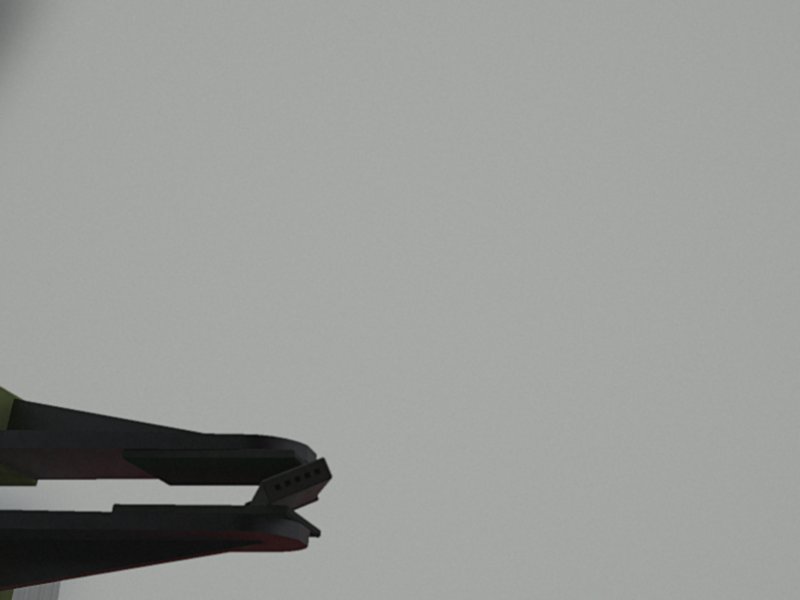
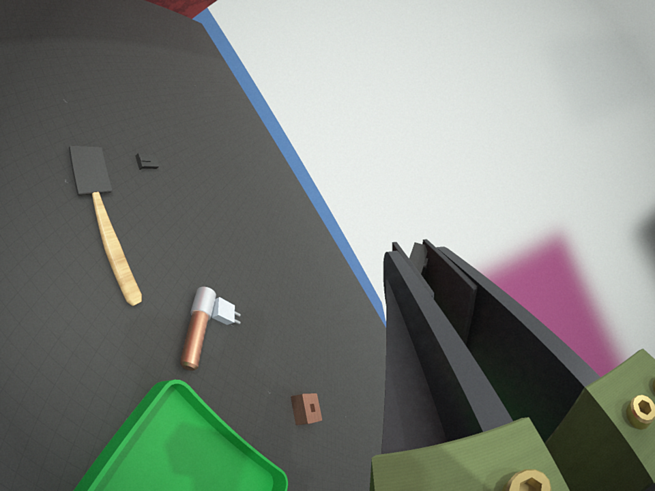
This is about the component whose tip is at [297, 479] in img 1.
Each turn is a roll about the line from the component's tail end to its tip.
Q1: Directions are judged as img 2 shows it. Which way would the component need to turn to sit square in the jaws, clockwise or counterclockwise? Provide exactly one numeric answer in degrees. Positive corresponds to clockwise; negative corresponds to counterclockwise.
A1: -28
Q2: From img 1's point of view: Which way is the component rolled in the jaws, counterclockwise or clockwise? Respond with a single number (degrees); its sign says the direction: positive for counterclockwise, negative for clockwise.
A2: 28
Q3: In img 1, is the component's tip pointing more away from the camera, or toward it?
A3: Toward
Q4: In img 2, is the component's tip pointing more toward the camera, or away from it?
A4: Away
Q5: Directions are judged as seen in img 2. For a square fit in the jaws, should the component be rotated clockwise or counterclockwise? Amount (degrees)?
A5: 28 degrees counterclockwise
